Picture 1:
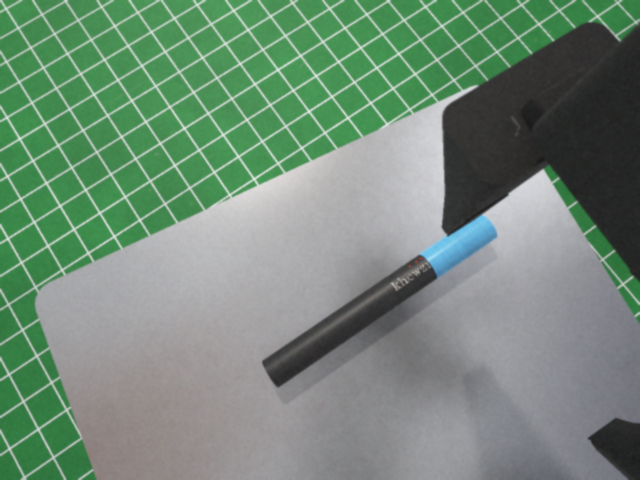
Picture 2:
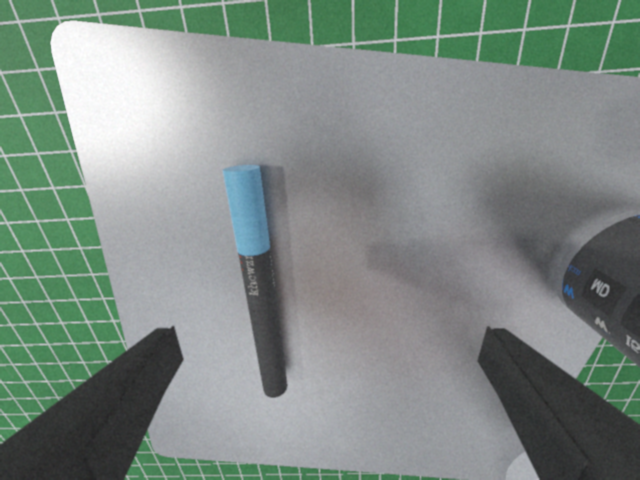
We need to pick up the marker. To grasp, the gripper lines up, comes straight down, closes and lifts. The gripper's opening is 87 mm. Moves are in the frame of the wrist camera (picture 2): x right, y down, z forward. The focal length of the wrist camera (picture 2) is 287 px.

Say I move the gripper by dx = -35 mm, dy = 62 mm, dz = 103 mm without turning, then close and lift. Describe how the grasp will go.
It's held firmly, and lifts cleanly.

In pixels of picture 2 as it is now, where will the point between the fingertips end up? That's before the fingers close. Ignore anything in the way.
(270, 382)

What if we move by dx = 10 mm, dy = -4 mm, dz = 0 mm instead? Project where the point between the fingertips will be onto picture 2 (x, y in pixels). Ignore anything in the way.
(364, 328)

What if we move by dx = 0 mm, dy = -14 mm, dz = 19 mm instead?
(326, 285)

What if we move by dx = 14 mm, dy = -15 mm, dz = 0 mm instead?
(376, 291)

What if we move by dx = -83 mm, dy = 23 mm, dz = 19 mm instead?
(93, 387)
